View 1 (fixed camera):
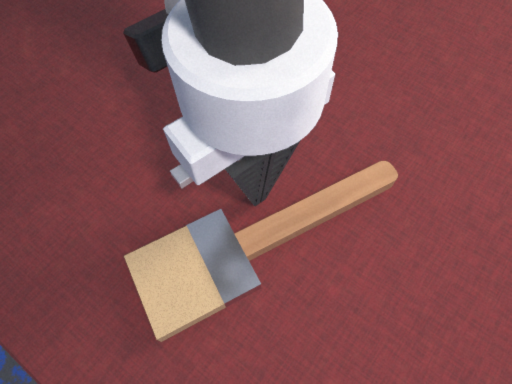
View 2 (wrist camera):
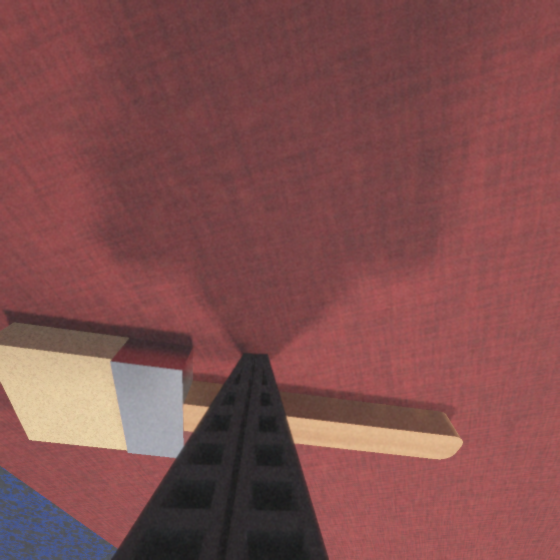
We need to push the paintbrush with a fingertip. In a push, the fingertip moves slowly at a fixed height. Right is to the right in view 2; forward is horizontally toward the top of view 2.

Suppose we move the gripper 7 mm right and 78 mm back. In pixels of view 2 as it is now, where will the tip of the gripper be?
[275, 468]

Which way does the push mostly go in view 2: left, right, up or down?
down

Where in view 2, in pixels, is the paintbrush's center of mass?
[191, 406]

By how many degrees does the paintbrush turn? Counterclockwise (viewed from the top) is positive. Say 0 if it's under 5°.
-36

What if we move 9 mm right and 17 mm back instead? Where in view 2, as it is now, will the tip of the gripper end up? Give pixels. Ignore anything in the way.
[278, 391]
